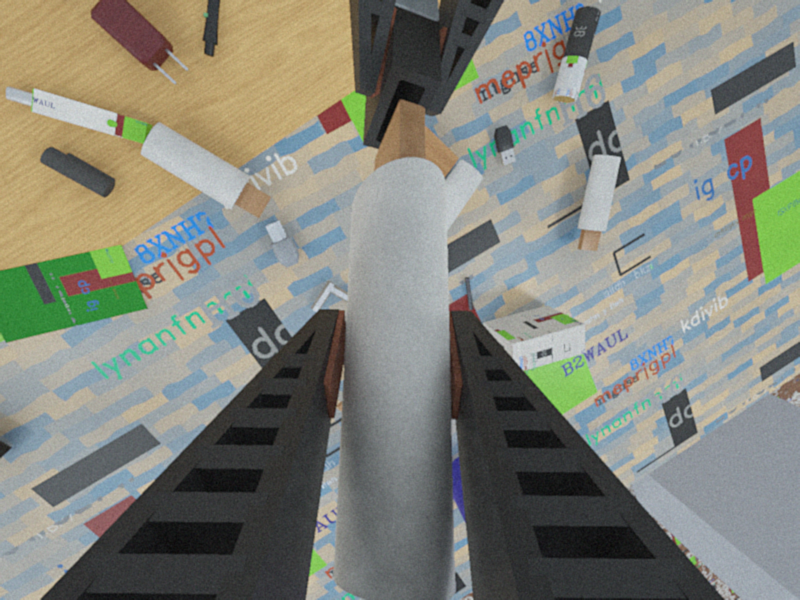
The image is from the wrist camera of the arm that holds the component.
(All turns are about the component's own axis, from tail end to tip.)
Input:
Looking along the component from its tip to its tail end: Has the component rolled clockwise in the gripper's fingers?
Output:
no
